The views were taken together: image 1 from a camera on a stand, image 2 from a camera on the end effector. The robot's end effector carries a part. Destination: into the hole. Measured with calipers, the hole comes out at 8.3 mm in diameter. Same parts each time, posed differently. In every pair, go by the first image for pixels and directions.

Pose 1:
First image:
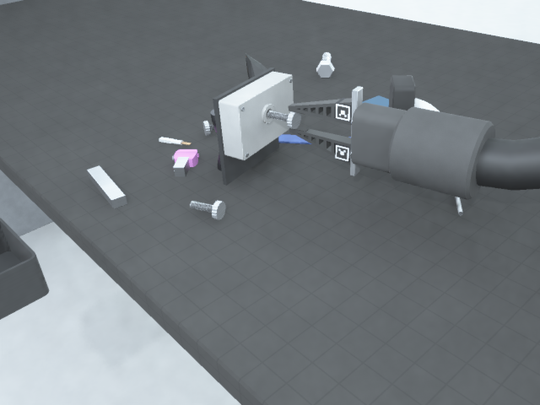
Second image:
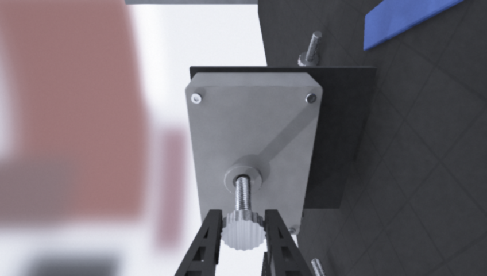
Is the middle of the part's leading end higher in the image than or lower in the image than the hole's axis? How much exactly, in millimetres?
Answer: 0.0 mm
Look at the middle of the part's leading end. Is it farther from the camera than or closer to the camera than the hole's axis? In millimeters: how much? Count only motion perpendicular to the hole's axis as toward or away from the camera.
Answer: 0.0 mm
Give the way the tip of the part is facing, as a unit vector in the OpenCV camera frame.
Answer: [-0.82, -0.27, 0.51]

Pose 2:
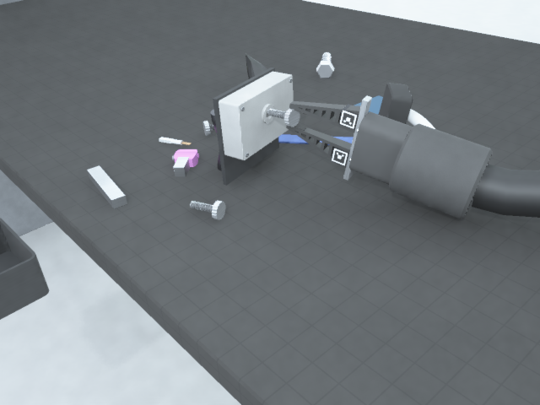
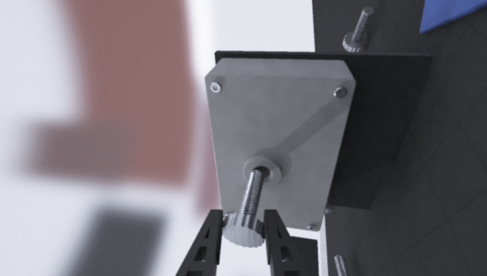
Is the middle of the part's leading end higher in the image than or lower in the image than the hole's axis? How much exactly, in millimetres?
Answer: Higher, 2.2 mm
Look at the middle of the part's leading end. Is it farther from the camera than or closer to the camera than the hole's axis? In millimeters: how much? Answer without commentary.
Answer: Closer, 1.0 mm
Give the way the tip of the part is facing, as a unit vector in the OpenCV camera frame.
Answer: [-0.73, -0.28, 0.62]

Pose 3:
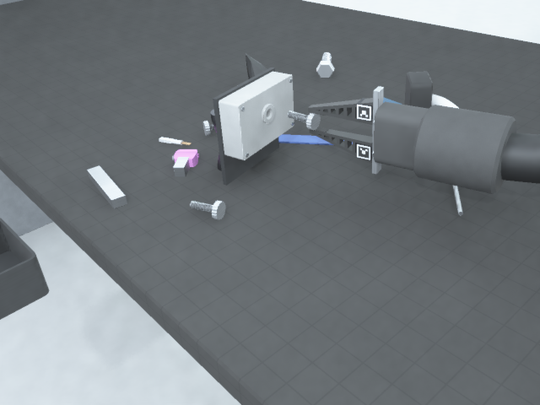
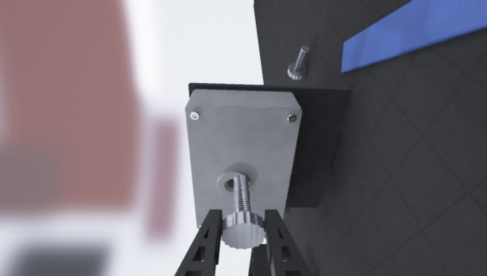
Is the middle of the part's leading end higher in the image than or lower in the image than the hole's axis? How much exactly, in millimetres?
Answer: Higher, 4.8 mm
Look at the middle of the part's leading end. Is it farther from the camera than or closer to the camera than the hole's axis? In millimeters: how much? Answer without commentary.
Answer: Farther, 17.6 mm
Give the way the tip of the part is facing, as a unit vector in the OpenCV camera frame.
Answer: [-0.79, -0.32, 0.53]
